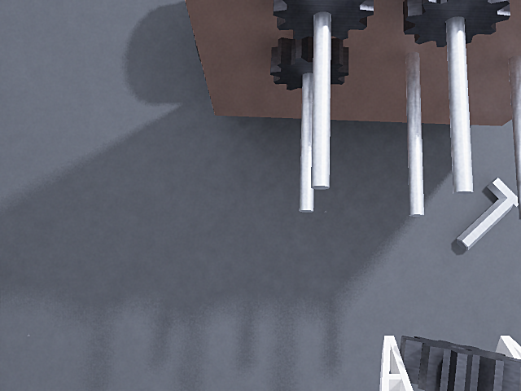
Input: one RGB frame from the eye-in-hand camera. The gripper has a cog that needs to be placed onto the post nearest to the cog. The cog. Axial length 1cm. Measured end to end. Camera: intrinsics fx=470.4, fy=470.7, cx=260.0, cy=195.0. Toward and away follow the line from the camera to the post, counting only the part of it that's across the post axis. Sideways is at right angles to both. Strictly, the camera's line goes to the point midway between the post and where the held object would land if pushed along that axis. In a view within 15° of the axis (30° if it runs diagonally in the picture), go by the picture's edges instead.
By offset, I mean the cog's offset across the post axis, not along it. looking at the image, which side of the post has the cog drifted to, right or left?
left
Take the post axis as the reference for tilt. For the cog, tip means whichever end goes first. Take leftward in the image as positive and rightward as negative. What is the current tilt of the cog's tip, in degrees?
-8°
